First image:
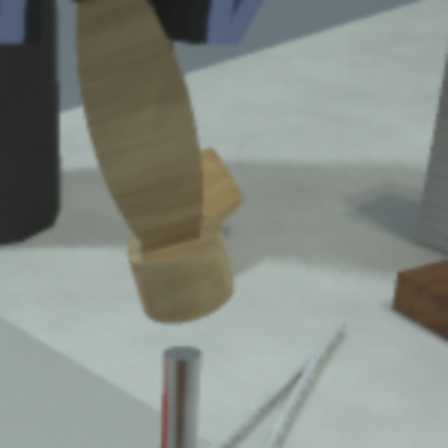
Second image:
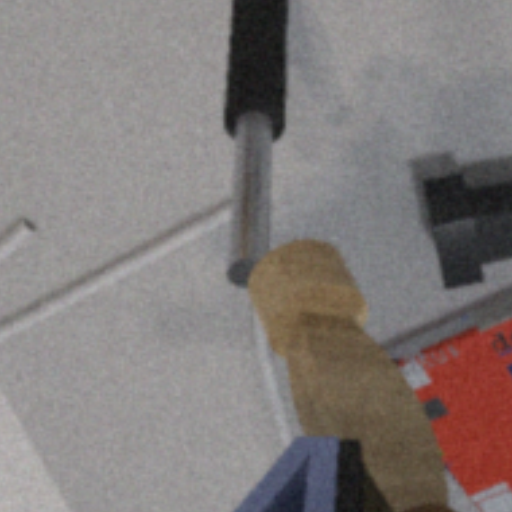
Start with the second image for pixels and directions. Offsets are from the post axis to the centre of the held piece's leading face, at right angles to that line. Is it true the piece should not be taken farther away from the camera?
No
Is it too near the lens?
Yes
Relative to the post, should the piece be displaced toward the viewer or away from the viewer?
Away from the viewer
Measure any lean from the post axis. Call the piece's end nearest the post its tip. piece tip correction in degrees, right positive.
19
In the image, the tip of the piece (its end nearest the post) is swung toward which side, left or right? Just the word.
left
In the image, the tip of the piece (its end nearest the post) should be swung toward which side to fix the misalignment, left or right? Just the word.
right
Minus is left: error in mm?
6.3 mm
